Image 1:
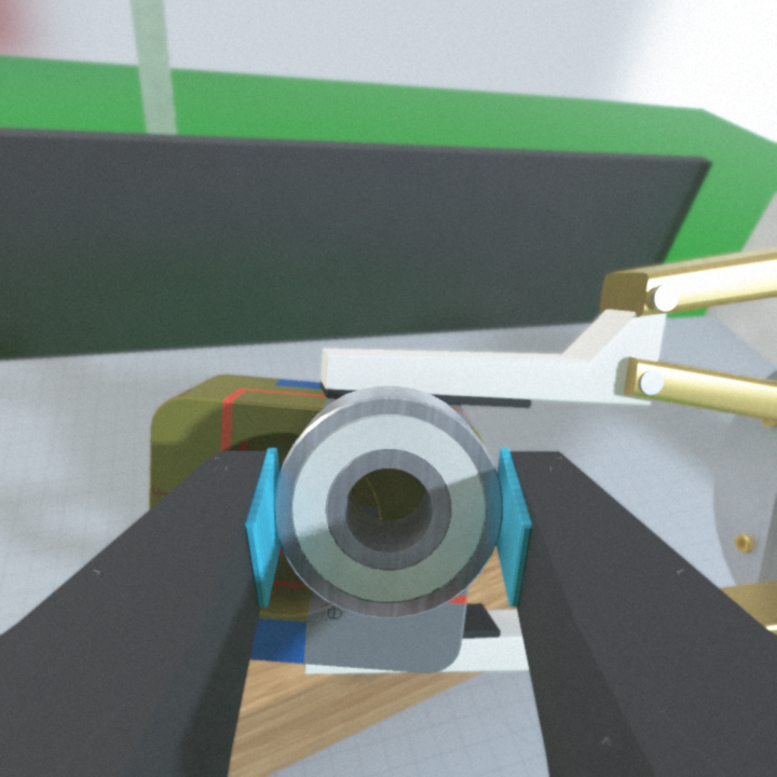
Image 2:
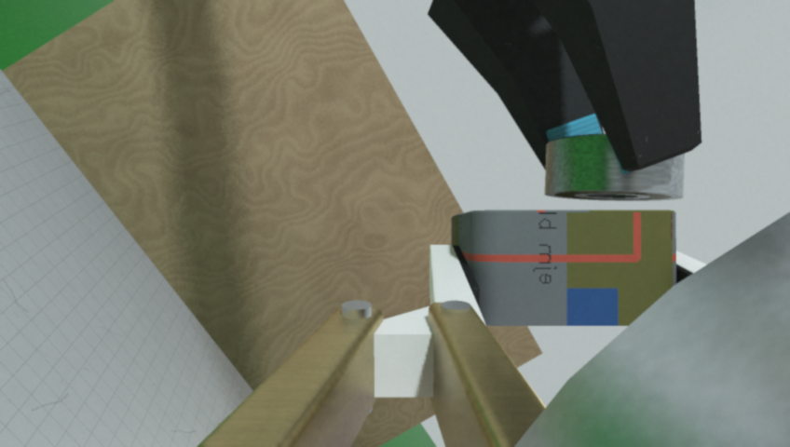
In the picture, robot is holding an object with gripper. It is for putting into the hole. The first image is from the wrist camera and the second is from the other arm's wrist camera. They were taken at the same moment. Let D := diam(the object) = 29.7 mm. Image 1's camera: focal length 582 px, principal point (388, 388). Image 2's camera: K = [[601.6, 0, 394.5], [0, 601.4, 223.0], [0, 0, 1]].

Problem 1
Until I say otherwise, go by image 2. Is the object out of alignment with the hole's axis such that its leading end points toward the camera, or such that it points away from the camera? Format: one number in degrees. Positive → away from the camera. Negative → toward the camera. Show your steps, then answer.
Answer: Leading end at (611, 196)
10 mm back along its center line: (613, 152)
If it were straight, that would be at (611, 152)
The difference has a component of 0.1 px away from the camera
At about 0.6 px/mm, that's 0.1 / 0.6 = 0.2 mm
Its back end leans asin(0.2 / 10) = 1° that way, so its leading end points toward the camera
=> -1
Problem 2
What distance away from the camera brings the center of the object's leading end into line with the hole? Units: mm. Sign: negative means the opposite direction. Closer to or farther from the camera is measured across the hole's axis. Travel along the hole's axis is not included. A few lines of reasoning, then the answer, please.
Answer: Image 2: leading end at (611, 196), hole at (550, 214)
Image 1: leading end at (388, 484), hole at (284, 527)
Let g be the gap along the axis, d the offset away from image 2's camera, and s the offset to the right in image 2
s ≈ 13.9 mm
In image 2 it looks 4.0 mm out along the axis: 1.0 g - 0.03 d = 4.0
In image 1 it looks 11.8 mm across the axis (right is positive): -1.0 d - 0.02 s = 11.8
Solving: g = 3.6 mm, d = -12.1 mm
=> 12.1
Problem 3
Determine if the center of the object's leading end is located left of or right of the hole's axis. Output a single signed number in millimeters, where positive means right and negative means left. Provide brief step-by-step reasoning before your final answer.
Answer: Leading end at (611, 196), hole at (550, 214)
Gap along the axis ≈ 3.7 mm
Pushed straight in, it lands at (611, 212)
Its miss has a component of 60.3 px right
Scale that way ≈ 4.34 px/mm
Offset = 60.3 / 4.34 = 13.9 mm
=> 13.9
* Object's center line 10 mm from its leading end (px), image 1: (388, 506)
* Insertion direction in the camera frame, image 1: [-0.01, -0.17, 0.99]
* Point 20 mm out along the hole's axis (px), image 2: (550, 135)
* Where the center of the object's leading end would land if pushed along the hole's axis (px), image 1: (388, 476)
